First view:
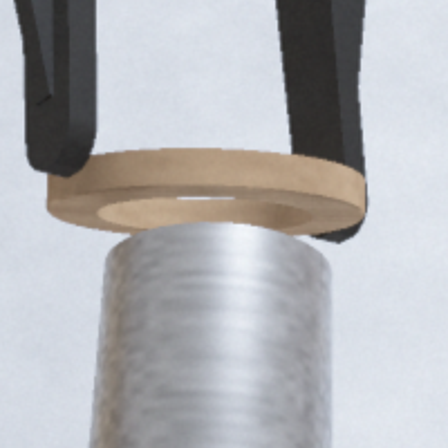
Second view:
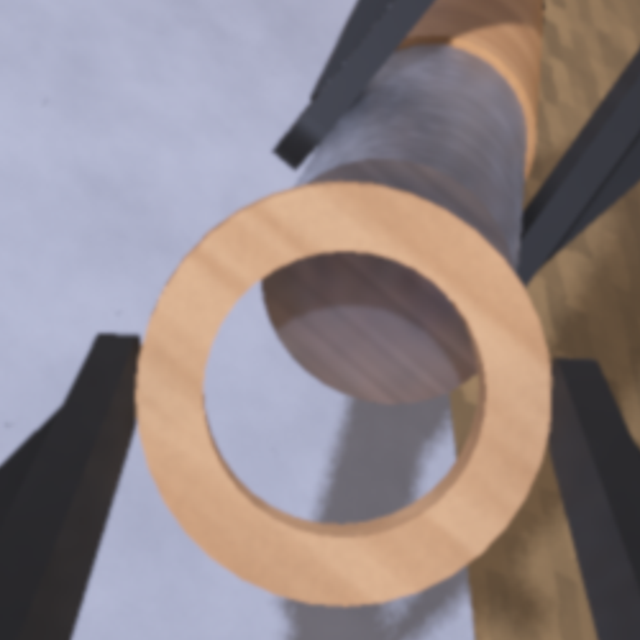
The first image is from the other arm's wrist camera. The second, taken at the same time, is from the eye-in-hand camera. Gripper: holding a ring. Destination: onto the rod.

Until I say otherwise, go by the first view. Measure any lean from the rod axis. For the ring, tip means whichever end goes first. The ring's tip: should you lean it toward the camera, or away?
toward
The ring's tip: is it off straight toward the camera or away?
Away, by 17°.
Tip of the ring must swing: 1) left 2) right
1
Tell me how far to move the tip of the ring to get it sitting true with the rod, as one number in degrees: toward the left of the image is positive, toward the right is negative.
2°
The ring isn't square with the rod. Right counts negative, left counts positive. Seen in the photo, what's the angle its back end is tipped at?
2°
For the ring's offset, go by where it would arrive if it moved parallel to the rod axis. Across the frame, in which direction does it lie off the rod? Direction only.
left
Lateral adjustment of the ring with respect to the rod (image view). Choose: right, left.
Right
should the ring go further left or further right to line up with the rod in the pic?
further right
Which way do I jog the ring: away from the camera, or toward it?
toward
